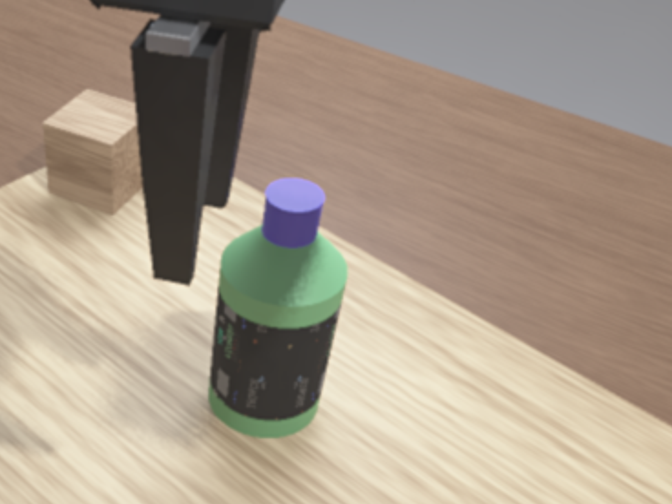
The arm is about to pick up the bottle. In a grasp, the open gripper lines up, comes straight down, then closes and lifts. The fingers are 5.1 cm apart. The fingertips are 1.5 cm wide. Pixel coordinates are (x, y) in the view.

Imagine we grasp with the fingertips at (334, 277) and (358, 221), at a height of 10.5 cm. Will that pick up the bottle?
No.
